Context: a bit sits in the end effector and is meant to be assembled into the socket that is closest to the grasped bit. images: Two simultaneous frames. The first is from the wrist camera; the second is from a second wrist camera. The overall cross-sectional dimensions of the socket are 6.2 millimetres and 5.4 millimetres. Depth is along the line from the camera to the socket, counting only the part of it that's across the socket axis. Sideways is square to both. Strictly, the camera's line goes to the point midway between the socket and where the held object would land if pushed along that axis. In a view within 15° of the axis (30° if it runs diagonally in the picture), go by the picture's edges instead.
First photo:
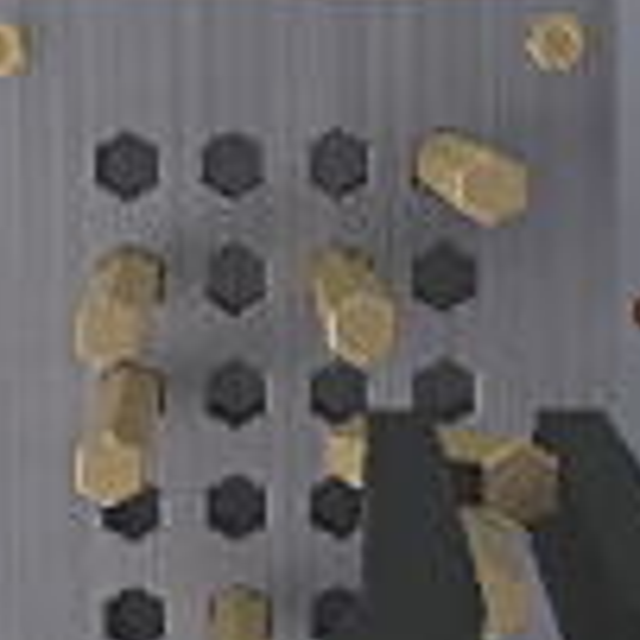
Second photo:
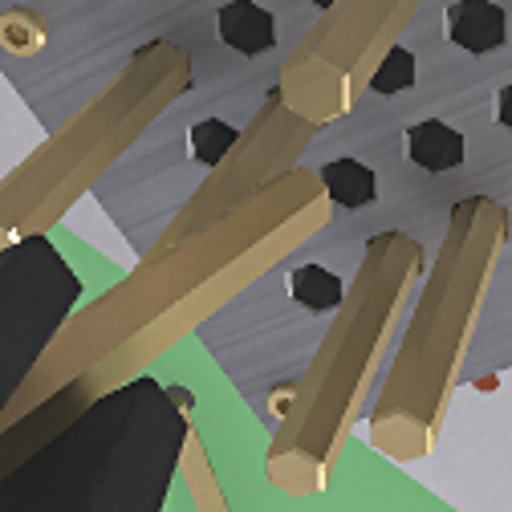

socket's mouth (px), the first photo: [340, 394]
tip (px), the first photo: [356, 451]
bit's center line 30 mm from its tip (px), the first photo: [479, 477]
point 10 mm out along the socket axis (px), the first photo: [347, 415]
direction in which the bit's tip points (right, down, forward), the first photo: [-0.18, 0.07, 0.98]
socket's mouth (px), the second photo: [383, 68]
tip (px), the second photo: [305, 196]
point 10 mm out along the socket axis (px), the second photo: [353, 116]
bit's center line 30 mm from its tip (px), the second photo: [24, 402]
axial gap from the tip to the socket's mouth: 24 mm
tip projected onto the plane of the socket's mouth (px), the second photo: [386, 68]
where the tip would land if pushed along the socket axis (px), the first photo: [339, 396]

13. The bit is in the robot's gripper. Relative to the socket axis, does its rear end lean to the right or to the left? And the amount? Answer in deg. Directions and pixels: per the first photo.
right, 11°

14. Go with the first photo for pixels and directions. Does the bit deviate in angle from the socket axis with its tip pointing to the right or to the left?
left

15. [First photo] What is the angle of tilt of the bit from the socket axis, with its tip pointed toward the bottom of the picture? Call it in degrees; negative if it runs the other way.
9

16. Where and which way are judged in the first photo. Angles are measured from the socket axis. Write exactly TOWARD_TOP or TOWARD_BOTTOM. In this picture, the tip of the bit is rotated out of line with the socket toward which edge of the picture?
TOWARD_BOTTOM

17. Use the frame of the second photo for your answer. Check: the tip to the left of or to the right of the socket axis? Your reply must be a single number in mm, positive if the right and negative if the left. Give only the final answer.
0
